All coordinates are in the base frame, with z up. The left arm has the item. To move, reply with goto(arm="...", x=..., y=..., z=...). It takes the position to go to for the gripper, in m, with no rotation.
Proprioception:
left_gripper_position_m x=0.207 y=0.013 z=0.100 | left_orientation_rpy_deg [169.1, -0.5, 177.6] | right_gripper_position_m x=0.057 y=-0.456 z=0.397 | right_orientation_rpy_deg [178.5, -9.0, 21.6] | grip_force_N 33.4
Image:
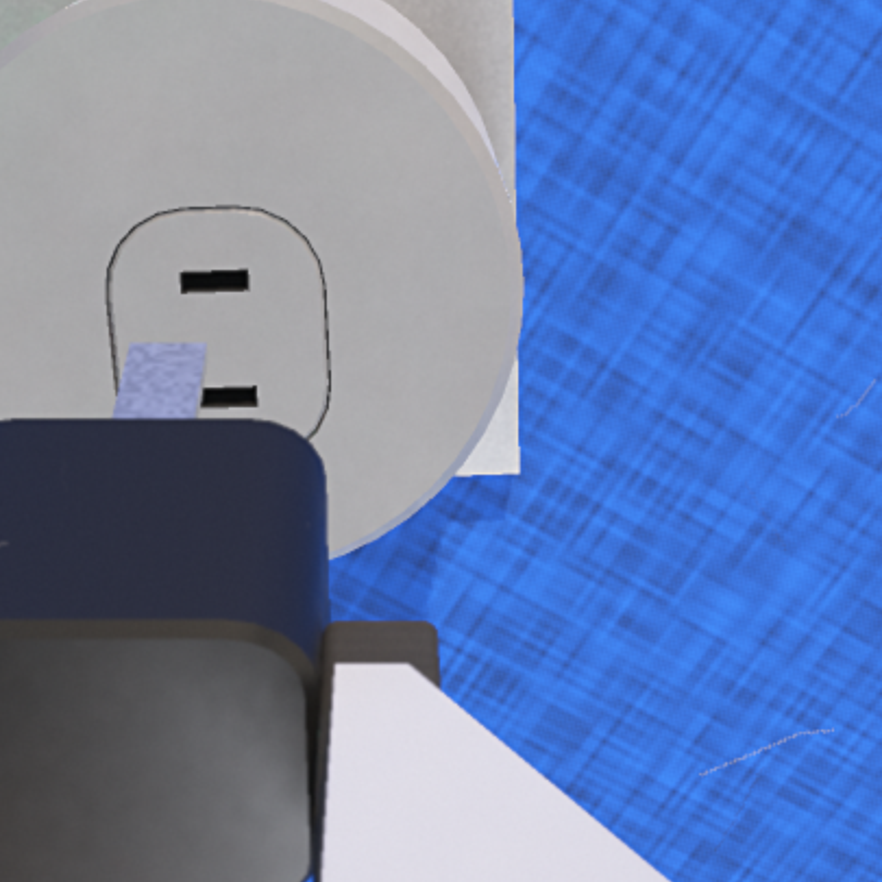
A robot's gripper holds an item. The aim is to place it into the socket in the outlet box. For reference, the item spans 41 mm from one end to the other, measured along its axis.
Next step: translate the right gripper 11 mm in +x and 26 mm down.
goto(arm="right", x=0.068, y=-0.456, z=0.371)
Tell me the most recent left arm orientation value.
[169.1, -0.5, 177.6]
